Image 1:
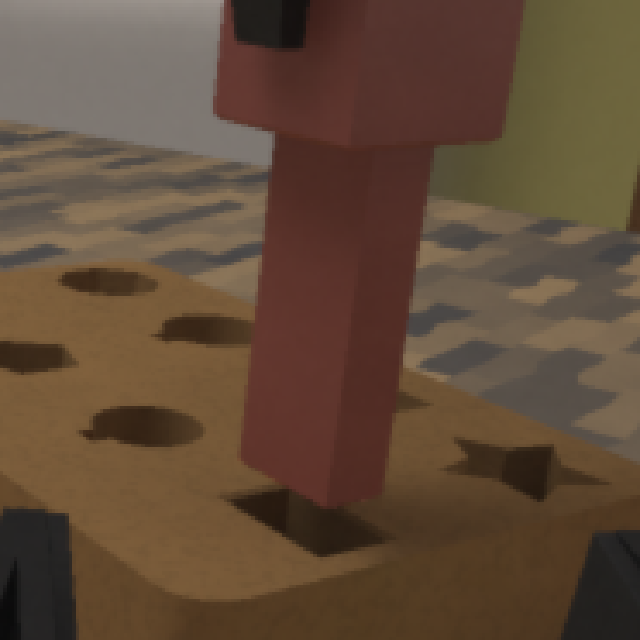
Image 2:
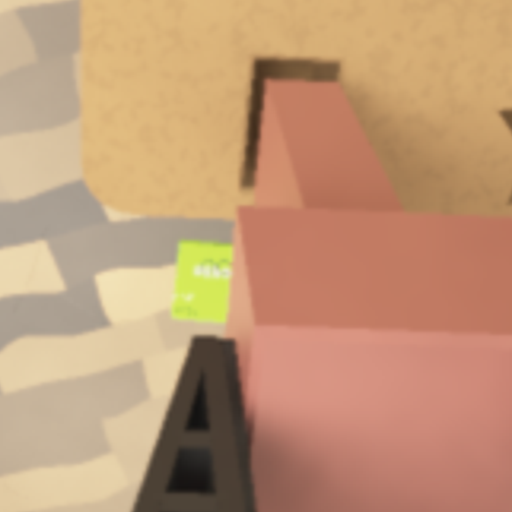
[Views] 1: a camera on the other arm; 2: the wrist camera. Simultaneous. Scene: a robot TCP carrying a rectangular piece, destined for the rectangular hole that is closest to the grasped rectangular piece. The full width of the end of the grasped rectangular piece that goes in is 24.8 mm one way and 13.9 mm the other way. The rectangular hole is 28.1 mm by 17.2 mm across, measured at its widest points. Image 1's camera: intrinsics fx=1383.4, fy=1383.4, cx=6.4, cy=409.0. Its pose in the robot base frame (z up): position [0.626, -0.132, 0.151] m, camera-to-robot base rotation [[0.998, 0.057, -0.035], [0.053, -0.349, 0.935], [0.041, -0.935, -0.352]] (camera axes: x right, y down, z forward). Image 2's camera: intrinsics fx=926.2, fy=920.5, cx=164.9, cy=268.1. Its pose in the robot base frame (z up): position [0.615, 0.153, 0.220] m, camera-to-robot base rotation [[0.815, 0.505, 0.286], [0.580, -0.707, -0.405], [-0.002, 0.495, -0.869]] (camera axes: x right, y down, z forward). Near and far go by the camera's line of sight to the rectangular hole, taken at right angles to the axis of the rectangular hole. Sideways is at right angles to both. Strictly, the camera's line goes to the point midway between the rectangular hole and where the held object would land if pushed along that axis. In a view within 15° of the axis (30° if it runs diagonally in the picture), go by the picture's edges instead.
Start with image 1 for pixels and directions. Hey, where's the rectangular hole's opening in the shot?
(304, 516)
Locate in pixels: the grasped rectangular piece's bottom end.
(308, 479)
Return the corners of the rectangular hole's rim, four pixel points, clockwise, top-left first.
(223, 496), (290, 482), (390, 537), (320, 555)
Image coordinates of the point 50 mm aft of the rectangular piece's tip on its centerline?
(341, 220)
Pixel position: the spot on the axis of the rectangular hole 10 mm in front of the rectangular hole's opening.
(311, 468)
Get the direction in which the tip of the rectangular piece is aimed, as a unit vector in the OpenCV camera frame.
[-0.04, 0.94, 0.35]
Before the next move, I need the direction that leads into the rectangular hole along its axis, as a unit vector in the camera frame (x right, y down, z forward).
[-0.04, 0.94, 0.35]
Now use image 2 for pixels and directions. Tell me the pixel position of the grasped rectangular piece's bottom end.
(294, 140)
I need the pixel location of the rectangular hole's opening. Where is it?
(290, 128)
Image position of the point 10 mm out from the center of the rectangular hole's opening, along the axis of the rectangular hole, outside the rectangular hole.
(295, 147)
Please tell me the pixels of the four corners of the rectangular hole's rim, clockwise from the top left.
(254, 59), (341, 63), (323, 192), (241, 189)
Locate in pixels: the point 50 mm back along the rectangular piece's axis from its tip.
(334, 264)
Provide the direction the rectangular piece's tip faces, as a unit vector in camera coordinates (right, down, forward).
[0.00, -0.50, 0.87]
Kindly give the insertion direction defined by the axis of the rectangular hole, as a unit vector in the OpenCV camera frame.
[0.00, -0.50, 0.87]
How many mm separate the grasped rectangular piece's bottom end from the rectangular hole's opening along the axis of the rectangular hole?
7.6 mm
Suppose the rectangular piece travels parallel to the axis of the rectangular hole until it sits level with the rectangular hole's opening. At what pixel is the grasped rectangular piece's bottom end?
(290, 126)
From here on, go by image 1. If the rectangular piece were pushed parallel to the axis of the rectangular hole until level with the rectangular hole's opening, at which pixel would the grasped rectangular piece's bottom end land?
(303, 515)
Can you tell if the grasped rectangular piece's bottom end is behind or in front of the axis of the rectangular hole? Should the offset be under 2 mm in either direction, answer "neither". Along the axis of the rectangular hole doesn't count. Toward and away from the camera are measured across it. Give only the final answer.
neither
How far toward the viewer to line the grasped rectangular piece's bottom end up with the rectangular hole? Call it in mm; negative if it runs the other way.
0.3
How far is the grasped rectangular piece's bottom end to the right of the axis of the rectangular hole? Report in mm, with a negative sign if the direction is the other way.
-0.2
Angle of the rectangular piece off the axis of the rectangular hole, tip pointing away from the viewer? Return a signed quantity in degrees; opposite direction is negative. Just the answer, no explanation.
0
